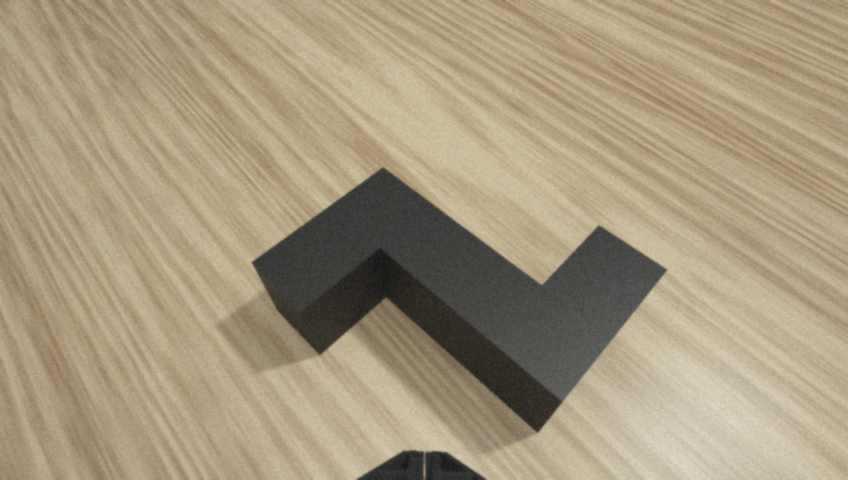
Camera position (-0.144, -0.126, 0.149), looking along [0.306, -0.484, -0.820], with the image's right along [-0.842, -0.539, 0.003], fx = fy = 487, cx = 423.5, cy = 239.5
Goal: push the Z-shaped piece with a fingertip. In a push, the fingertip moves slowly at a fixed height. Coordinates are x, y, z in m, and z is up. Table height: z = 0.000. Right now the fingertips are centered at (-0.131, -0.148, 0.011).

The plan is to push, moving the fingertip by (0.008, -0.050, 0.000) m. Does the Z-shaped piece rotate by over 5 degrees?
Yes.

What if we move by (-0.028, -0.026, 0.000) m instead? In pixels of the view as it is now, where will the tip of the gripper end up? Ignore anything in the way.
(563, 431)
